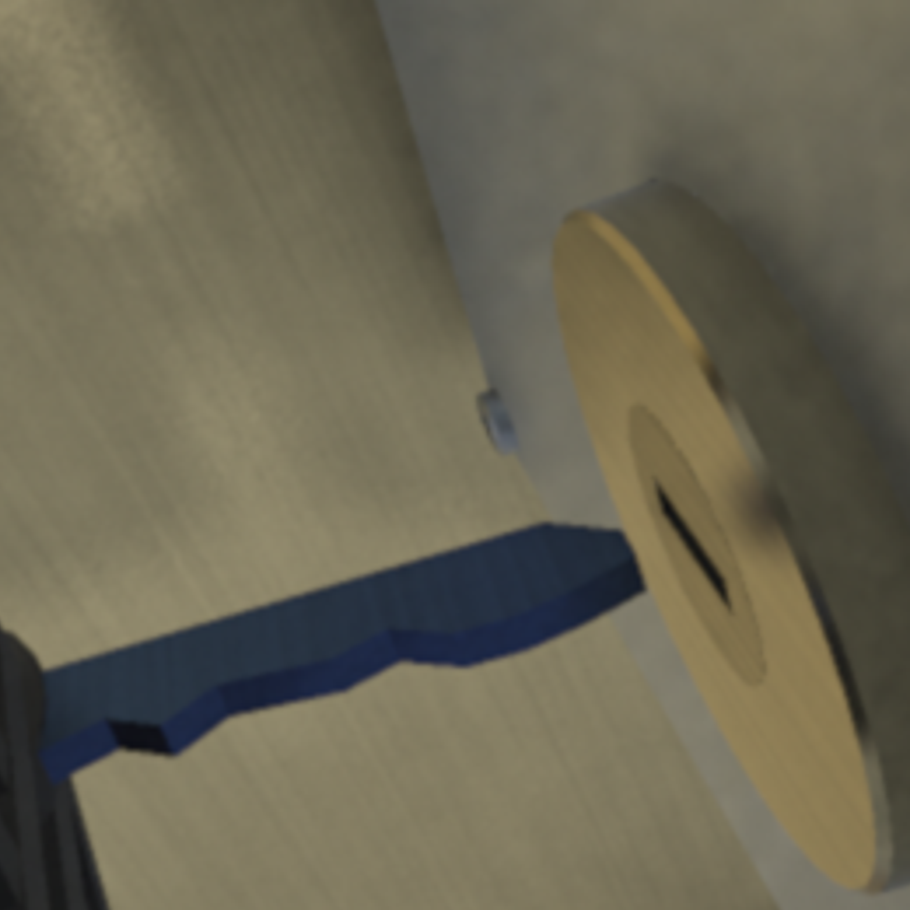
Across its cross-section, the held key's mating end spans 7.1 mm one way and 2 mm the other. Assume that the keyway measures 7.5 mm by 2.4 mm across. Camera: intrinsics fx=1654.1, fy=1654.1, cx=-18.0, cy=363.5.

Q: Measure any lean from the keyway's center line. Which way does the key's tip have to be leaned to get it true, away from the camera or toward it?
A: Away
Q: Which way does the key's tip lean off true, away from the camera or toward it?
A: Toward
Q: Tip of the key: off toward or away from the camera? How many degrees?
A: Toward, 4°
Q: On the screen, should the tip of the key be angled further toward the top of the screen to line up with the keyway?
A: Yes
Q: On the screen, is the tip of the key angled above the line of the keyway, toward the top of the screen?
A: No
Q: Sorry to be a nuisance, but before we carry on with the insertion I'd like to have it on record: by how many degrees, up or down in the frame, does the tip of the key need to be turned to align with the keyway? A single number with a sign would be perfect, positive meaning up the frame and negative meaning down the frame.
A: +3°
